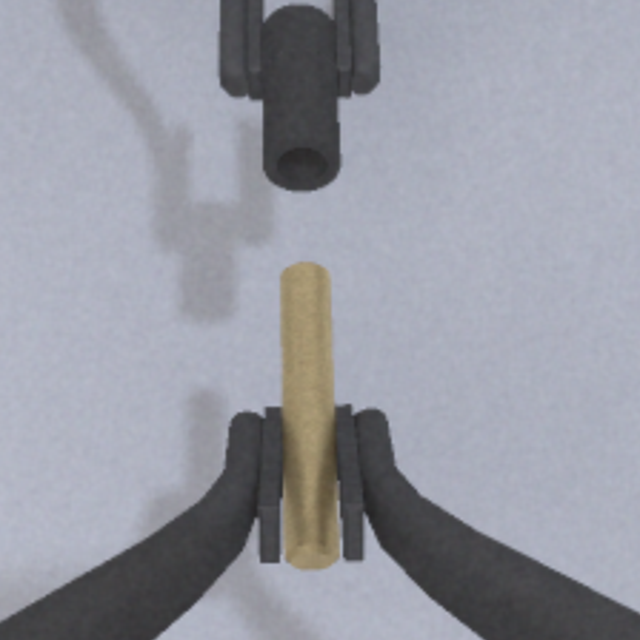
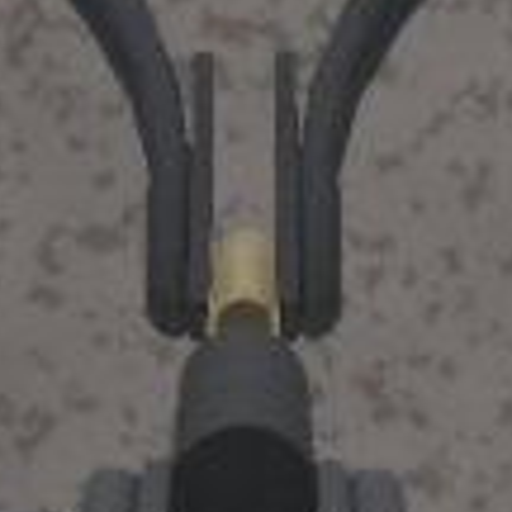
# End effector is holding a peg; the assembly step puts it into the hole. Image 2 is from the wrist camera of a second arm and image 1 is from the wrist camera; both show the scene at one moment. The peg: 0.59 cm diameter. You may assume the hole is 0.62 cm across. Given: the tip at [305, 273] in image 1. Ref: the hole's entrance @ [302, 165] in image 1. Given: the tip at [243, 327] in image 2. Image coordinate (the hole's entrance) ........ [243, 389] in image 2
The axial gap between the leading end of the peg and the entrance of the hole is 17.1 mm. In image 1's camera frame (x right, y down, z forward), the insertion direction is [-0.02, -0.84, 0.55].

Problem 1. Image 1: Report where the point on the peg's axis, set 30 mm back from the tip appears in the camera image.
[310, 506]

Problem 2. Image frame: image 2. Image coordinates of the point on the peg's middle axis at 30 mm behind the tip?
[243, 269]

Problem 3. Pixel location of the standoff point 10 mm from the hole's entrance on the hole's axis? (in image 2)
[243, 352]

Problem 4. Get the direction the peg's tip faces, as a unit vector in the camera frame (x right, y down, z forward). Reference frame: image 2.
[-0.01, 0.27, -0.96]

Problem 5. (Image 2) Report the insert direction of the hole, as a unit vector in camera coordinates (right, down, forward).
[-0.01, 0.34, -0.94]

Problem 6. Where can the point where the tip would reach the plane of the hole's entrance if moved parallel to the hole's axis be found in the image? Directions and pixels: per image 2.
[242, 388]

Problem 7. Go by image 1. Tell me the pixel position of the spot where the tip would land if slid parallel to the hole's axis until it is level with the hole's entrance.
[302, 164]

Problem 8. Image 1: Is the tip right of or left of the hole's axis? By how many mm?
Right, 0.1 mm

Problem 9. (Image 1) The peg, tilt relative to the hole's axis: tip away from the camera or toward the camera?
Toward

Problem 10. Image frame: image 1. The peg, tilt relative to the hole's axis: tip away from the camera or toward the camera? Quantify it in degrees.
Toward, 4.7°

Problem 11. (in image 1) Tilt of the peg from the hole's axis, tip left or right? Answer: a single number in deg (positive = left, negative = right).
0.0
